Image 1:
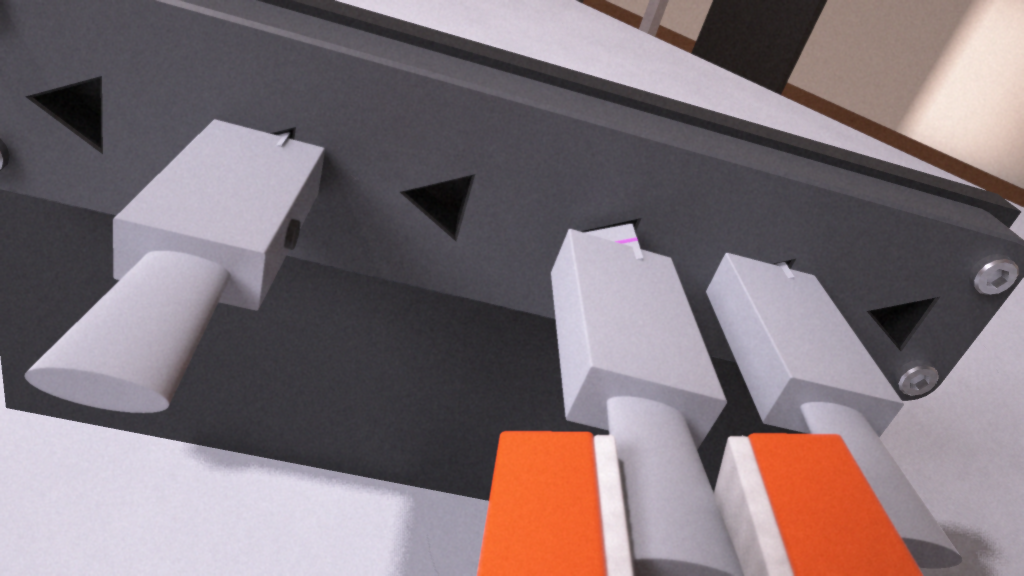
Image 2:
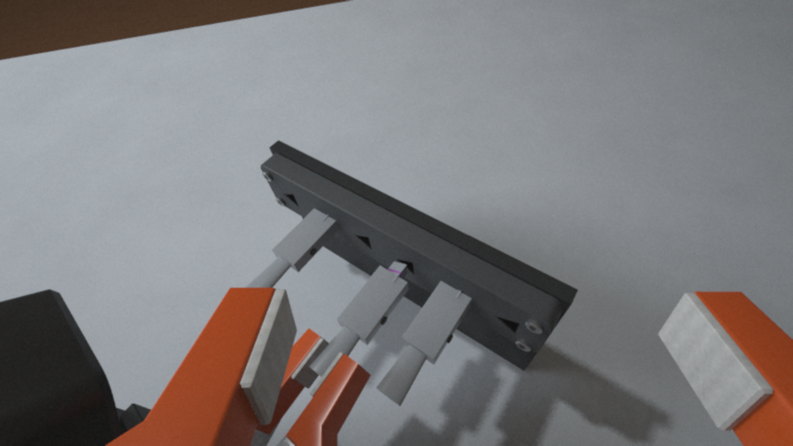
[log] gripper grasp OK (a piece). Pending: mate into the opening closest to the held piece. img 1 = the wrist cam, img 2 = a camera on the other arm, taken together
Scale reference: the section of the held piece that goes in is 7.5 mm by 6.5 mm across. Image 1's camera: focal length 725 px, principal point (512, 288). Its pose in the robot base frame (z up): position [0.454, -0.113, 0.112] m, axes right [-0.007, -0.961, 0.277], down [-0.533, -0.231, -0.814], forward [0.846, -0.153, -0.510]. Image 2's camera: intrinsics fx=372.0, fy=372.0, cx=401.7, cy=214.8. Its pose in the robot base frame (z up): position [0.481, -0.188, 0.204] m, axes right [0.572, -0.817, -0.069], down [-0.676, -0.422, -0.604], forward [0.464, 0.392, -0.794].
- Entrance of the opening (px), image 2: (407, 265)
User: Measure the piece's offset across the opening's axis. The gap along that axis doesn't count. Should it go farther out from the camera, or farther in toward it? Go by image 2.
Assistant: Farther out from the camera, 0.8 mm.
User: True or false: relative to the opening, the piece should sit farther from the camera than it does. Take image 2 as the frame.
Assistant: True
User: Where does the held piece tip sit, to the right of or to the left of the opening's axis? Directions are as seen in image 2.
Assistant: Left
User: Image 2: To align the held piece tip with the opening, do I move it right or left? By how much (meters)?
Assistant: Right, 0.0014 m
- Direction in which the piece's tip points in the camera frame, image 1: [-0.01, -0.53, 0.85]
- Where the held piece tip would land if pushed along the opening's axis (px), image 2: (405, 262)
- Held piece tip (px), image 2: (402, 266)
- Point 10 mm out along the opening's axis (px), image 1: (617, 284)
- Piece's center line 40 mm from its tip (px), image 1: (660, 471)
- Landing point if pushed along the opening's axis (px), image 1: (603, 235)
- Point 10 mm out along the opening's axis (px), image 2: (393, 284)
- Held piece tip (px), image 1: (605, 242)
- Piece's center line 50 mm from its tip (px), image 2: (319, 374)
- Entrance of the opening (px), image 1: (607, 245)
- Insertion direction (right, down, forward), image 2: [0.57, -0.68, 0.46]
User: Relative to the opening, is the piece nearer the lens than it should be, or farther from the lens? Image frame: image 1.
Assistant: Nearer
